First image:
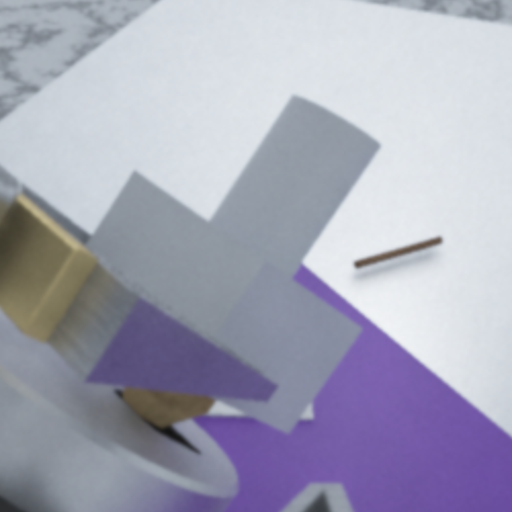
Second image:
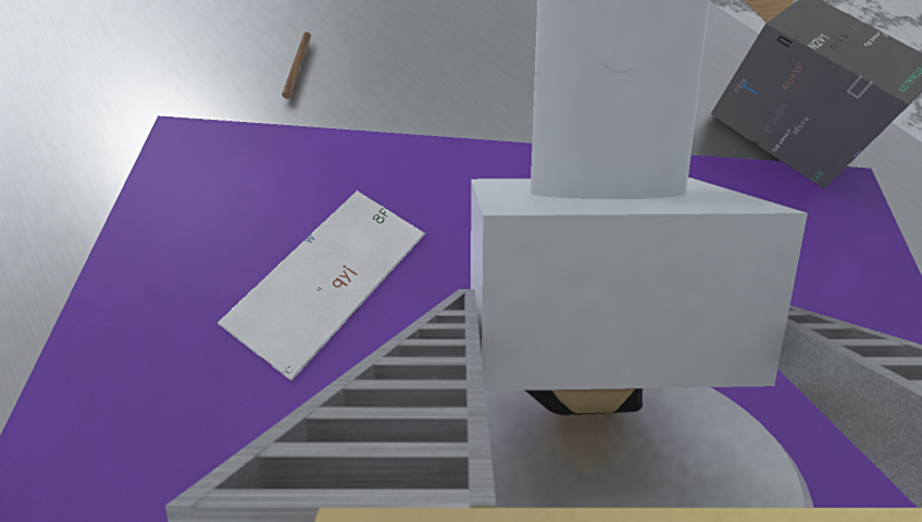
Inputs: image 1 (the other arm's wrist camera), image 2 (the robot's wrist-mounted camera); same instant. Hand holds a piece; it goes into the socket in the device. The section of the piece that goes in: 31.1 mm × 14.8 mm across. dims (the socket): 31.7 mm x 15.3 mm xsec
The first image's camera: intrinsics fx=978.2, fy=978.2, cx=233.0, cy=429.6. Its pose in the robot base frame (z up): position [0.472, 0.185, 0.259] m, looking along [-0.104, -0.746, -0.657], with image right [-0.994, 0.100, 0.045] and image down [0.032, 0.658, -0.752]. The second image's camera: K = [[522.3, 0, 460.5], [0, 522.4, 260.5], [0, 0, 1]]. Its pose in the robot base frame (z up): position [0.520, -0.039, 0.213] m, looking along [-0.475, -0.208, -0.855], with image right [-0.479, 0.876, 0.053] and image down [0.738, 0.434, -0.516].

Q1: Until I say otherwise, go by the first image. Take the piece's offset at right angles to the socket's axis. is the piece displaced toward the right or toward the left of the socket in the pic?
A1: toward the left
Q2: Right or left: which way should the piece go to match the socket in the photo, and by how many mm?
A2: Right, 3.7 mm
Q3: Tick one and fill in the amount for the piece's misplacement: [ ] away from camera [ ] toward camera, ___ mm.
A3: Toward camera, 3.1 mm
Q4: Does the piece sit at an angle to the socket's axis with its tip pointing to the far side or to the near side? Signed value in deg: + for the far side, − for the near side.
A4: 0
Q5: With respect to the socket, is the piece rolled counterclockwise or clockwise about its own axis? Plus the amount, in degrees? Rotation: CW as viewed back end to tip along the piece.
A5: Clockwise, 3°
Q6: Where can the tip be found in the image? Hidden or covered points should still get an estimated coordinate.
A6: (139, 410)
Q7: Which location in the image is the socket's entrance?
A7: (151, 416)
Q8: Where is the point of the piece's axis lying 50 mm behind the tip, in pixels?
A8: (242, 258)
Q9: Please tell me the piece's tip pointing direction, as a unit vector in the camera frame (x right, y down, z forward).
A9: [-0.56, 0.81, 0.16]
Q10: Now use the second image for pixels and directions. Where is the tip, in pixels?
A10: (591, 404)
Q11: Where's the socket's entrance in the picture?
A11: (588, 395)
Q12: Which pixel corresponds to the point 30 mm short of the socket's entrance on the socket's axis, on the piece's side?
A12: (596, 285)
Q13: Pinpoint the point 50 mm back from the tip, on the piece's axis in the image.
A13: (606, 206)
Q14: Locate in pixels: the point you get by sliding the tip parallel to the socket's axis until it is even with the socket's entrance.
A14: (590, 405)
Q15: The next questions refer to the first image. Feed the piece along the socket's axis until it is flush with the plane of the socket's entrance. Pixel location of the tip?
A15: (139, 411)
